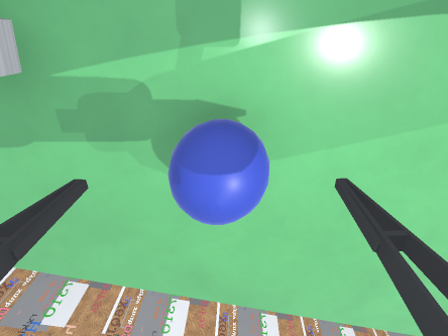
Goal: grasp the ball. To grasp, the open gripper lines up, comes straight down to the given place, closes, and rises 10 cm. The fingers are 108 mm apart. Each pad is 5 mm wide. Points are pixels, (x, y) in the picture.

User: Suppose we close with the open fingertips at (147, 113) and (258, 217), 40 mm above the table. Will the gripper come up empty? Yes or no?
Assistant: No
